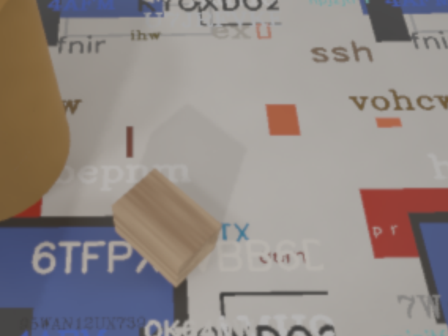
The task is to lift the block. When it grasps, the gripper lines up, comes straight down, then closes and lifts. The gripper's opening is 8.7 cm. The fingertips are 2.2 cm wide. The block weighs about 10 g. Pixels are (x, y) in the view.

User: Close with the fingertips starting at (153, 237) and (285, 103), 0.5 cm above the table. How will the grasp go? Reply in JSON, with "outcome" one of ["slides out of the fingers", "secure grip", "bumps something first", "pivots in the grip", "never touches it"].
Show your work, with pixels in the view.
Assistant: Way in: a finger hits the block at (175, 237).
Answer: {"outcome": "bumps something first"}
